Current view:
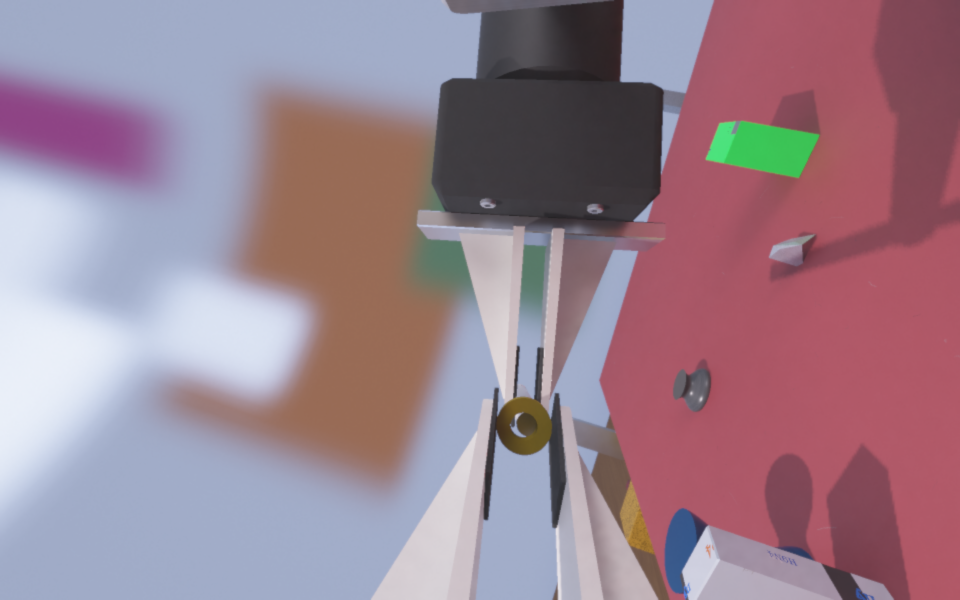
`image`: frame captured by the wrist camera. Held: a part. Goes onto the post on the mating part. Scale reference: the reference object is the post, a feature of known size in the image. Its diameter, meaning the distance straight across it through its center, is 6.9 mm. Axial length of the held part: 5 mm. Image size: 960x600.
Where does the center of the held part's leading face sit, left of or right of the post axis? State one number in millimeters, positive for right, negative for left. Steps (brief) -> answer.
Leading end at (523, 423), post at (528, 424)
Gap along the axis ≈ 0.2 mm
Pushed straight on, it lands at (523, 423)
Its miss has a component of 5.0 px left
Scale that way ≈ 3.49 px/mm
Offset = 5.0 / 3.49 = 1.4 mm
Final answer: -1.4

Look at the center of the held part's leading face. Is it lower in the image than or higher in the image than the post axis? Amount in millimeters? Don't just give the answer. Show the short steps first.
Leading end at (523, 423), post at (528, 424)
Gap along the axis ≈ 0.2 mm
Pushed straight on, it lands at (523, 423)
Its miss has a component of 0.6 px up in the image
Scale that way ≈ 3.59 px/mm
Offset = 0.6 / 3.59 = 0.2 mm
Final answer: 0.2 mm higher
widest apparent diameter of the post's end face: 25 px
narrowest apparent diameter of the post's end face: 24 px
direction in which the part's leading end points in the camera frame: [0.07, 0.15, 0.99]
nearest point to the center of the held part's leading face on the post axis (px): (528, 424)
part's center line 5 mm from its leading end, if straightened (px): (523, 426)
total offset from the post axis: 1.4 mm
